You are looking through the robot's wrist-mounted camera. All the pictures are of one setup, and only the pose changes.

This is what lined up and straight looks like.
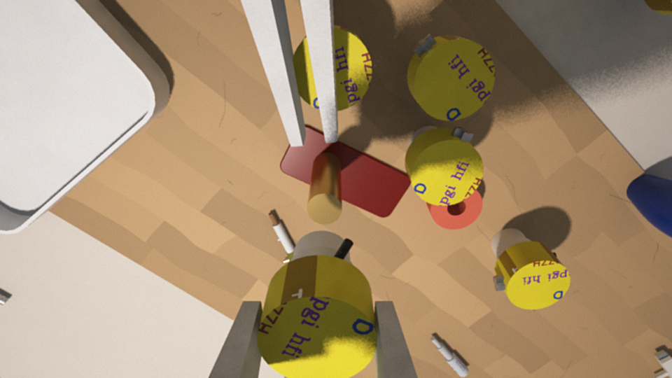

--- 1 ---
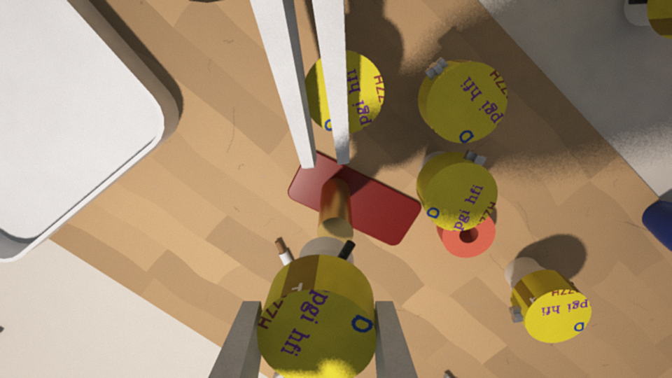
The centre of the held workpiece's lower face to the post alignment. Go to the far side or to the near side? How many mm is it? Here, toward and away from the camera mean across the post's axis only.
far side, 1.5 mm
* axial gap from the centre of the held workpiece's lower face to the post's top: 28.5 mm

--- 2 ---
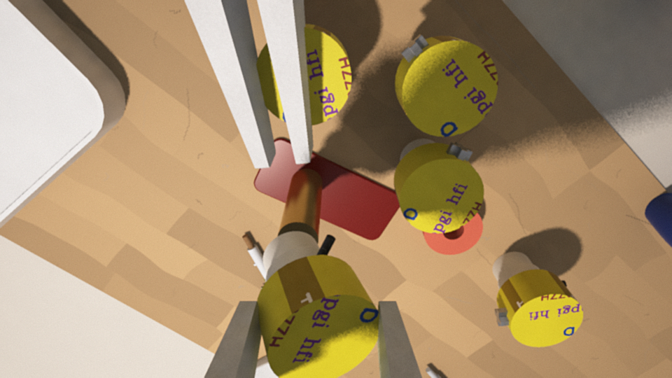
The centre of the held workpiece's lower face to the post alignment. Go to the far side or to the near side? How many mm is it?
near side, 1.8 mm
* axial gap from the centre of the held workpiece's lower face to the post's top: 9.4 mm

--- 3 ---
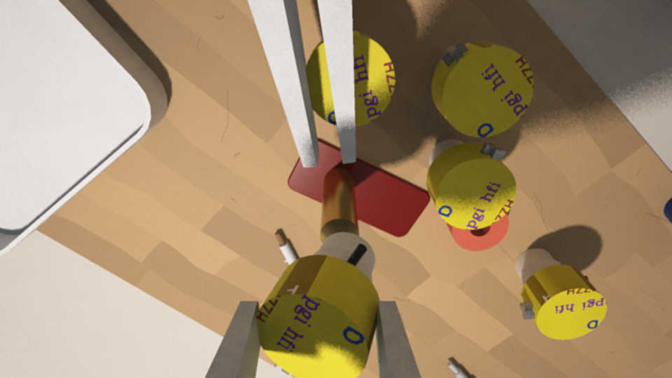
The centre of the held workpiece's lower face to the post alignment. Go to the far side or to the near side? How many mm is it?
far side, 0.5 mm
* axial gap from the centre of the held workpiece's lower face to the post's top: 16.8 mm

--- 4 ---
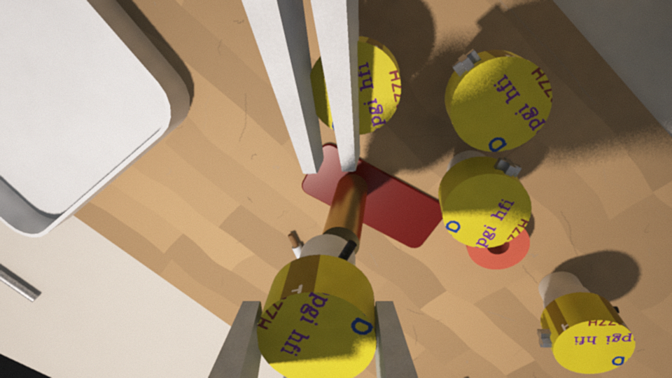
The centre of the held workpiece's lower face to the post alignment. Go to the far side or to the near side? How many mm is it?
0.0 mm
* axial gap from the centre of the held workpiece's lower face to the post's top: 12.6 mm

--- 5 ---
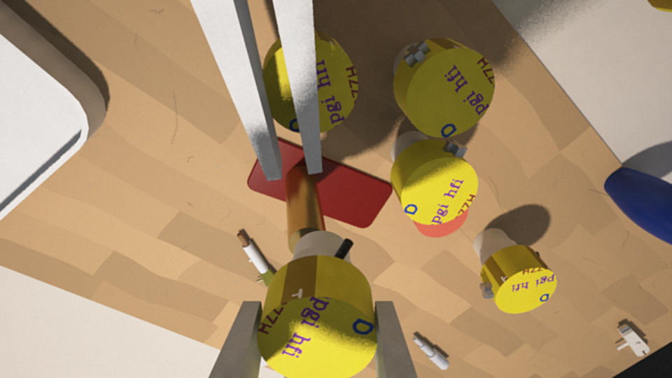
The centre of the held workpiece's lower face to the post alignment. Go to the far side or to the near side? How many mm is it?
far side, 2.5 mm
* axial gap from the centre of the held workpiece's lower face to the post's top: 11.3 mm

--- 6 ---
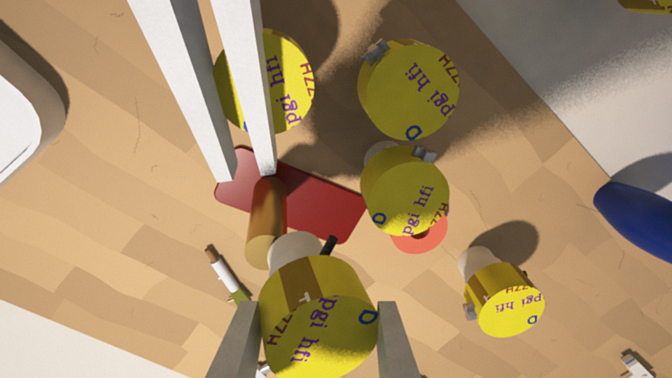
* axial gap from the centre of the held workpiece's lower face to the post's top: 2.1 mm

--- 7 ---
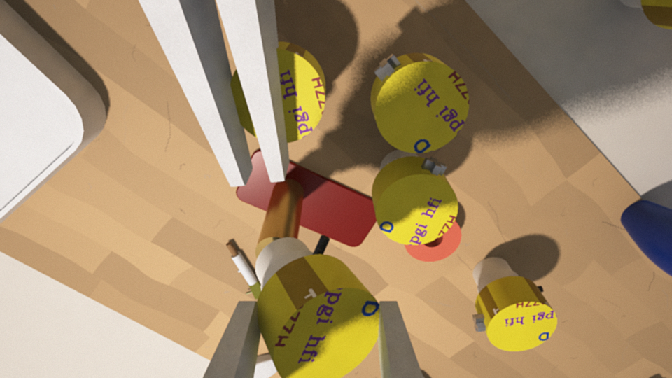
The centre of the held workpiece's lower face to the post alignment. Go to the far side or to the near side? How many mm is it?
far side, 4.8 mm
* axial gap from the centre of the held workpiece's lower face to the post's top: 11.2 mm
